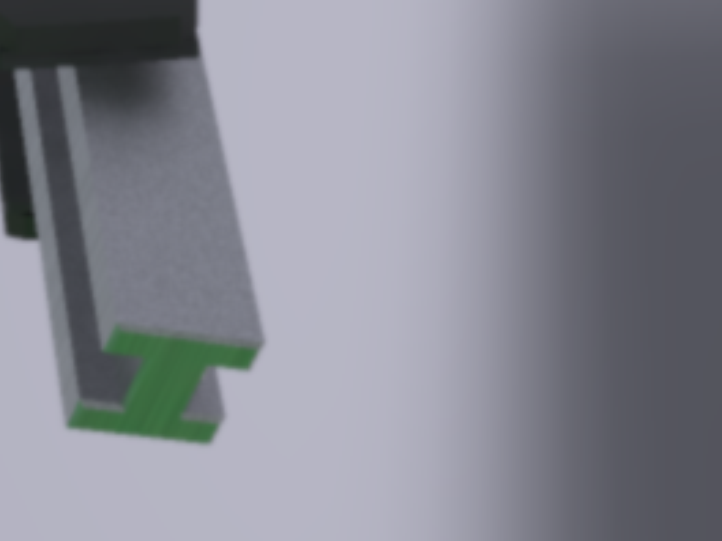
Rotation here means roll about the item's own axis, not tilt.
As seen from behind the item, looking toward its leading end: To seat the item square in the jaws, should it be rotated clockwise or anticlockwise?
Clockwise

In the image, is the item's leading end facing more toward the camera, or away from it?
Toward
